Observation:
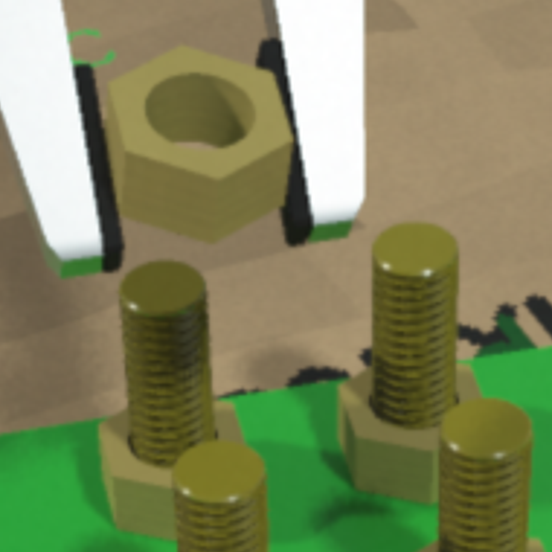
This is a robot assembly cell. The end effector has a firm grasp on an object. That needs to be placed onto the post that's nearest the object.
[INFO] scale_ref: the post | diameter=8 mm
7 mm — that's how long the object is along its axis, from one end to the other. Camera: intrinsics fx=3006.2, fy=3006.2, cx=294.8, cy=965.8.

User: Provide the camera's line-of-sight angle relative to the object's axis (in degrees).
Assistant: 48°

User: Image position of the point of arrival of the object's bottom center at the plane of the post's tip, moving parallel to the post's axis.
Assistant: [207, 438]

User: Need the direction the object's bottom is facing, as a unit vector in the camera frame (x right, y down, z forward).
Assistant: [-0.11, 0.54, 0.83]

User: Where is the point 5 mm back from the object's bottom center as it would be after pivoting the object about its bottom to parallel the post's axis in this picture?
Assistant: [190, 124]

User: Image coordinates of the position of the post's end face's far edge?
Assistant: [217, 438]

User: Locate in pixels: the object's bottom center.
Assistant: [193, 179]

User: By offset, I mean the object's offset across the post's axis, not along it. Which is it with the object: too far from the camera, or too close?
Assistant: Too far from the camera, 4.0 mm.

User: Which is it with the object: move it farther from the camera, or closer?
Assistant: Move it closer to the camera, 4.0 mm.

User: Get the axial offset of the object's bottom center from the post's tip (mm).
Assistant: 26.0 mm

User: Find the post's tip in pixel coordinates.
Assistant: [219, 469]

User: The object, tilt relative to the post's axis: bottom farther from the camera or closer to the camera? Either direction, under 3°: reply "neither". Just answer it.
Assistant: farther

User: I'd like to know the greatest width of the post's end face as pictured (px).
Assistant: 92 px

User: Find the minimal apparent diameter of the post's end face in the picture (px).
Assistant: 61 px

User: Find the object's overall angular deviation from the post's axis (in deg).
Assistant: 10°
